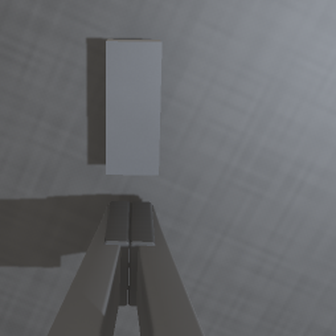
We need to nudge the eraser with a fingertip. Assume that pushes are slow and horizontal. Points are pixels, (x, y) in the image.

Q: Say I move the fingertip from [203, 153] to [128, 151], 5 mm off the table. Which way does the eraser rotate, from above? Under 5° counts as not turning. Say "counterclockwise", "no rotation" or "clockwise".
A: clockwise

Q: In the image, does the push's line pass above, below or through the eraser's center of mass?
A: Below it

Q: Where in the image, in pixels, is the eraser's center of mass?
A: [133, 106]
